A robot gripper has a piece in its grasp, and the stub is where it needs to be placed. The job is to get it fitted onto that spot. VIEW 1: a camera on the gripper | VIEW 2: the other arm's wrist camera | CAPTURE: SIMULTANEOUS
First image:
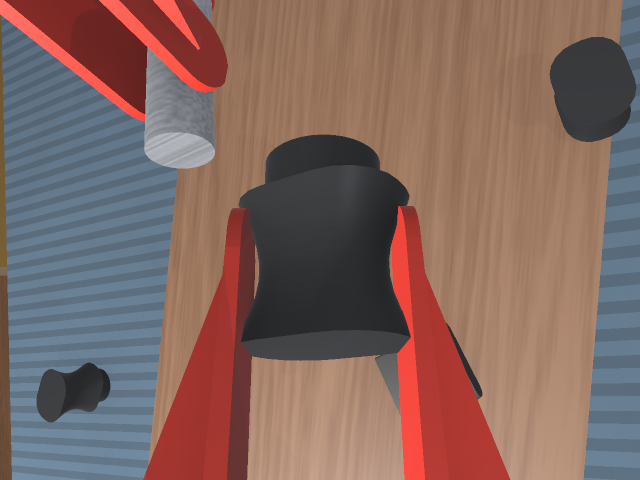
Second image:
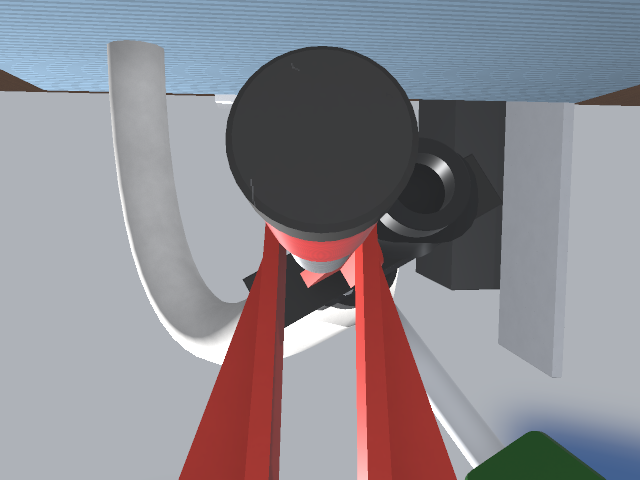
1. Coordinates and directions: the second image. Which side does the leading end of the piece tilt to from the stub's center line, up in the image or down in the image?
Up
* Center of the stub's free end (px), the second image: (320, 242)
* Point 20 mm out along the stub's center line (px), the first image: (180, 248)

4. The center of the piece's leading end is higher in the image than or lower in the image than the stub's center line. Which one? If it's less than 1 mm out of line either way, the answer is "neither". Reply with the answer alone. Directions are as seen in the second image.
Higher
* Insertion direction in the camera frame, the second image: [0.00, -0.12, -0.99]
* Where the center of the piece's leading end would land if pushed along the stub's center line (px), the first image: (319, 141)
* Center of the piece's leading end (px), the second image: (423, 183)
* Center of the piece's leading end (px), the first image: (322, 165)
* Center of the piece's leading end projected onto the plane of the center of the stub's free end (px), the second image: (428, 177)
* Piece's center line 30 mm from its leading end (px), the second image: (394, 213)

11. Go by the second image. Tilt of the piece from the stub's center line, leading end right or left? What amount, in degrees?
Right, 4.2 deg
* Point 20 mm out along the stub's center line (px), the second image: (320, 251)
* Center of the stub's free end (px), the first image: (180, 151)
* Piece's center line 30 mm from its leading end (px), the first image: (324, 319)
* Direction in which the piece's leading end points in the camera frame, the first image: [-0.01, -0.93, 0.37]

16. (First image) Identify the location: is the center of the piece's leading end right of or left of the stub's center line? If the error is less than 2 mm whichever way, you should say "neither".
Right
